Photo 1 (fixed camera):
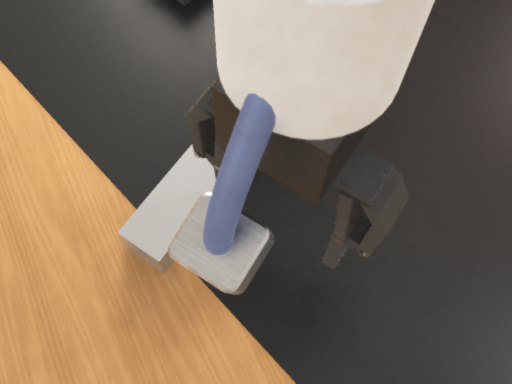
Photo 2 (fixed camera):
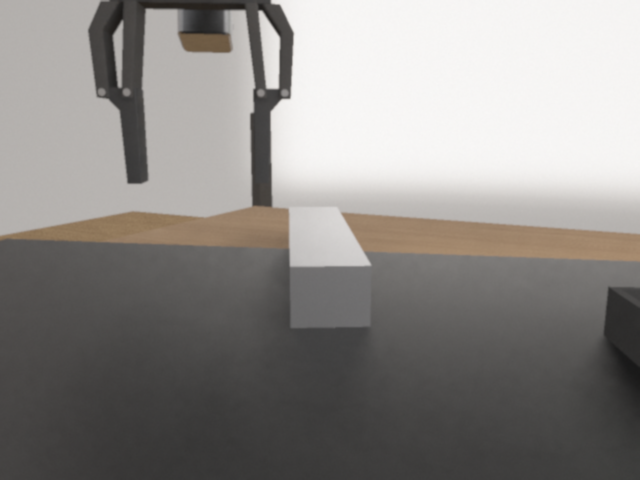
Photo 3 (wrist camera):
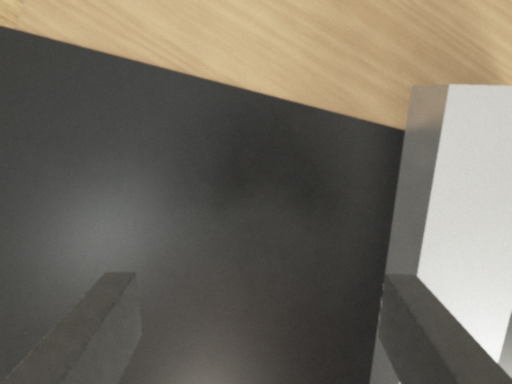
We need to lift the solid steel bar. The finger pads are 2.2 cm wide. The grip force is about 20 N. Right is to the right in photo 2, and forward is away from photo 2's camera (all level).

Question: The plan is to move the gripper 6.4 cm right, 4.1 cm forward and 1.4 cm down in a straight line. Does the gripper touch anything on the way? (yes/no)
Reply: no
